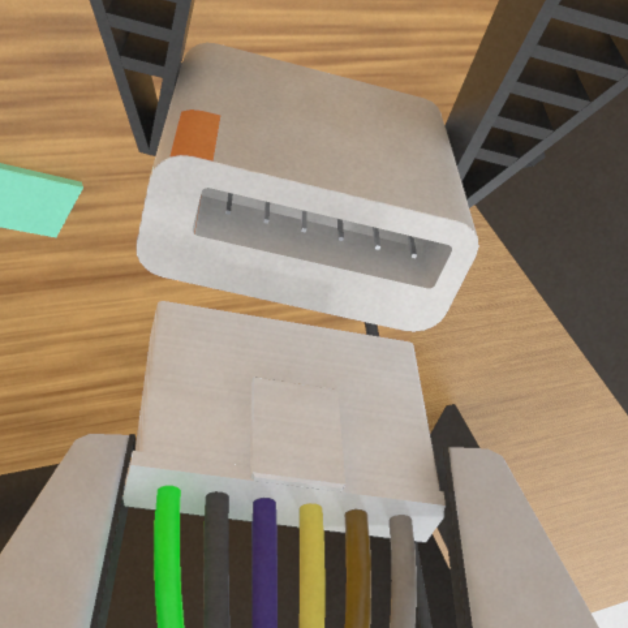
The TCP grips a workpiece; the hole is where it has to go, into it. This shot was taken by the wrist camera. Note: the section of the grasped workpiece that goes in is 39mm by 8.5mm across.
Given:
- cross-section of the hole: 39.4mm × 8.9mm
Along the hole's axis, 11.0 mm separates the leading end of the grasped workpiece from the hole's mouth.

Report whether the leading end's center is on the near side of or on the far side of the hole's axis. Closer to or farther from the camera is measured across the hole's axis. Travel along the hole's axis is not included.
far side

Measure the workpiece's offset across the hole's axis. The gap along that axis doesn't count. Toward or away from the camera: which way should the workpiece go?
Toward the camera

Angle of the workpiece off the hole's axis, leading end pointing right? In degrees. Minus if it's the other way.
-2

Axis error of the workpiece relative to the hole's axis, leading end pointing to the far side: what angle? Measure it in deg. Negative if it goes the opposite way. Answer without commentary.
-5

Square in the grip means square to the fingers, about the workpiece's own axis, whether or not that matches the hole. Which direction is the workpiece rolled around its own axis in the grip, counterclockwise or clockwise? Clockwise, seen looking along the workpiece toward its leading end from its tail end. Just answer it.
clockwise

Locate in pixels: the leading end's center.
(283, 339)

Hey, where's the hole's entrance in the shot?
(322, 240)

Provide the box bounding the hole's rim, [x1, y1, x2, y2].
[190, 186, 454, 289]

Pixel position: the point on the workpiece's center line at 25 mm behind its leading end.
(287, 484)

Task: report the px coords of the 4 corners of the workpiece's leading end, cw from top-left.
(158, 298), (414, 341), (395, 376), (149, 337)

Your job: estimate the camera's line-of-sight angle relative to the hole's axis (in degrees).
35°

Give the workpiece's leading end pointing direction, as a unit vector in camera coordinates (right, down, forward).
[-0.02, -0.67, 0.74]

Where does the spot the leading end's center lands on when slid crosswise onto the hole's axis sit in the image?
(324, 284)

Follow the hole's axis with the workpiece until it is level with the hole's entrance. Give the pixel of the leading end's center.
(284, 293)

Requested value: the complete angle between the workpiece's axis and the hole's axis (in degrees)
6°
